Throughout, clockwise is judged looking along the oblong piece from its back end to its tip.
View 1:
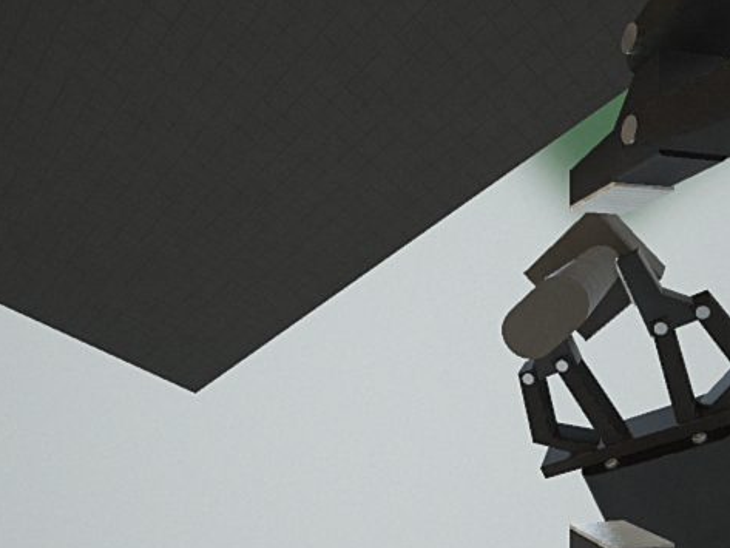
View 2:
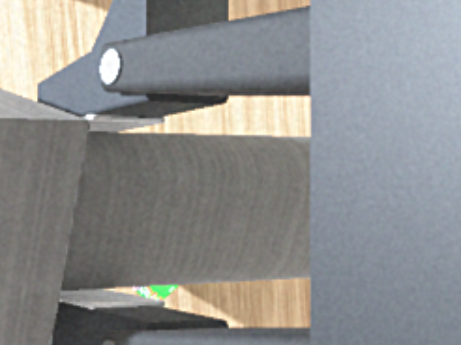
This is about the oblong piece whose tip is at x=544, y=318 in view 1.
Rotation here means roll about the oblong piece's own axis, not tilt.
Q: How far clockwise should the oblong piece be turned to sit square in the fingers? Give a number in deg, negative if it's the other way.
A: -18
